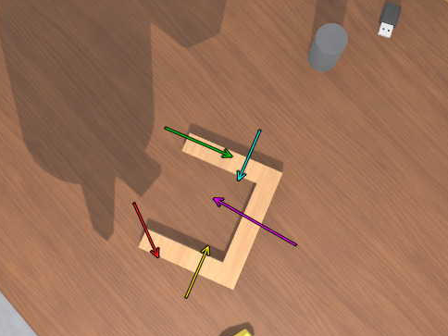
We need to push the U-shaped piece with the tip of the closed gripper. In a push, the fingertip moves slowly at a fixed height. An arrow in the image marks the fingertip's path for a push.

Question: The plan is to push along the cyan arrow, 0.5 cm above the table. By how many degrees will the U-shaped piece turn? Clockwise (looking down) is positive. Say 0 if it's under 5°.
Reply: 0
